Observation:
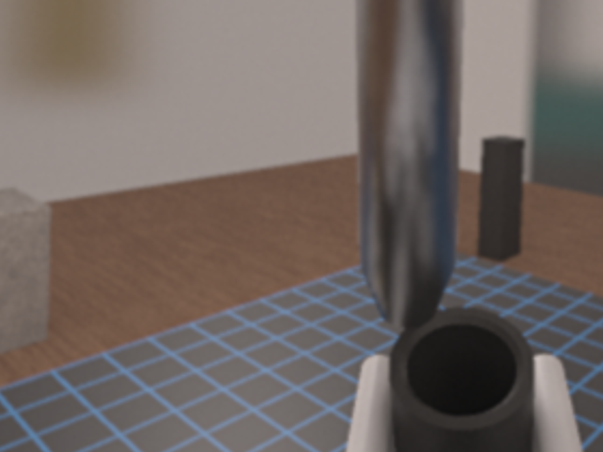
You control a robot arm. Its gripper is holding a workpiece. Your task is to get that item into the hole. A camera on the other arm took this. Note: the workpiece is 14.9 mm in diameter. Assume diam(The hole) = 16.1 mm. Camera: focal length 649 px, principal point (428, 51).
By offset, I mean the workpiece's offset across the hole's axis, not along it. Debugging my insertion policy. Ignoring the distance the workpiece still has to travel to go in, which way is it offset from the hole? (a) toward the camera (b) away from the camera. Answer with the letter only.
b

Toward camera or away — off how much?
9.1 mm away from the camera.

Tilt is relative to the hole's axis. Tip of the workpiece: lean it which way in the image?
Right

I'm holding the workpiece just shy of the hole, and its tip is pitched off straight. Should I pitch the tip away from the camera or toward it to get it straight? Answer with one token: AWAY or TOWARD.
AWAY

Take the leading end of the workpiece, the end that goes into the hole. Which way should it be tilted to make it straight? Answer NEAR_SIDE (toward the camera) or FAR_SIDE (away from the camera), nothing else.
FAR_SIDE

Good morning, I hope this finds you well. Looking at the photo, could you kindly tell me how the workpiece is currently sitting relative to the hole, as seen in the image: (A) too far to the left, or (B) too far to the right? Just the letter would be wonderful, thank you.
A

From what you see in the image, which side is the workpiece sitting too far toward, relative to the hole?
The left
